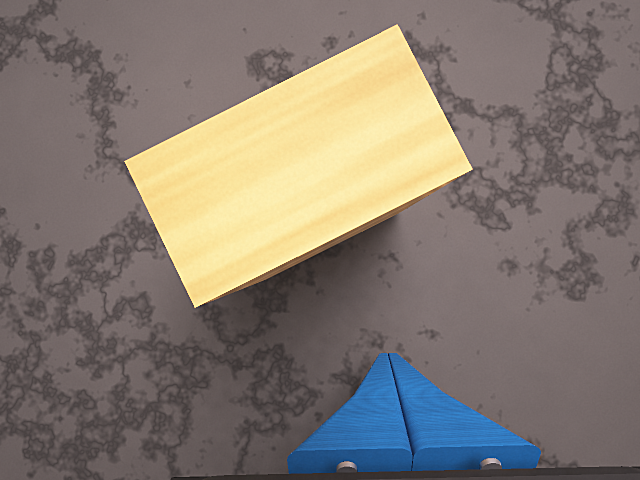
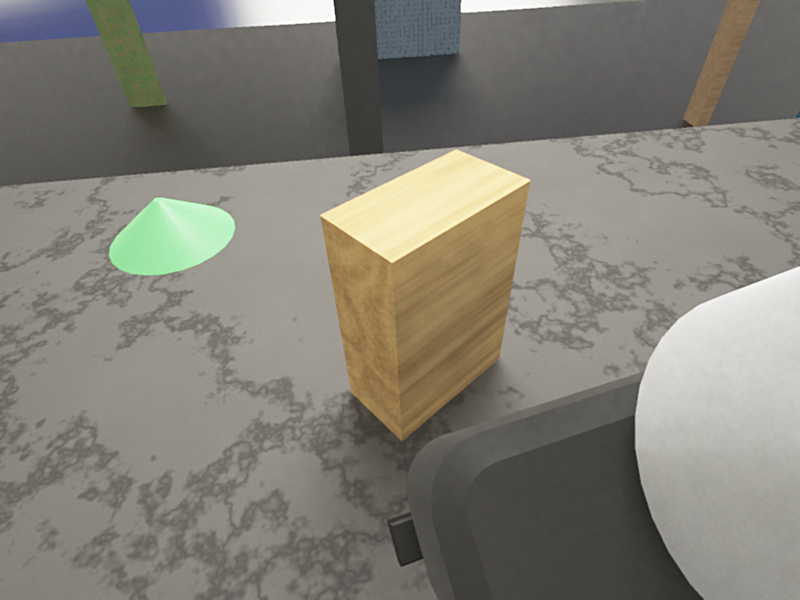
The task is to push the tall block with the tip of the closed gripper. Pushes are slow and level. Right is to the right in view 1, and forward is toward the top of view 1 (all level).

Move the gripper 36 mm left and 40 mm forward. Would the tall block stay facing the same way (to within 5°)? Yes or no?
No

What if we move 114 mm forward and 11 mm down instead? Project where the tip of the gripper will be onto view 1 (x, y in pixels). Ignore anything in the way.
(382, 55)

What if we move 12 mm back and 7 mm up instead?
(390, 397)
